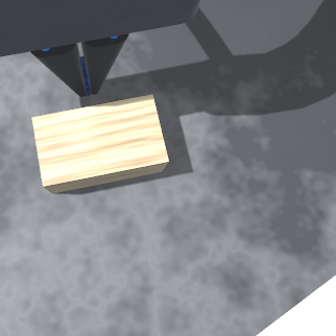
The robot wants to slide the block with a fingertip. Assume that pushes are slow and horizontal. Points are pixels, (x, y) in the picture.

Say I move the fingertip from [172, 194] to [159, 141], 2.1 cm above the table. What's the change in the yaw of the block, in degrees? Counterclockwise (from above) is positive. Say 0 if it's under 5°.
26
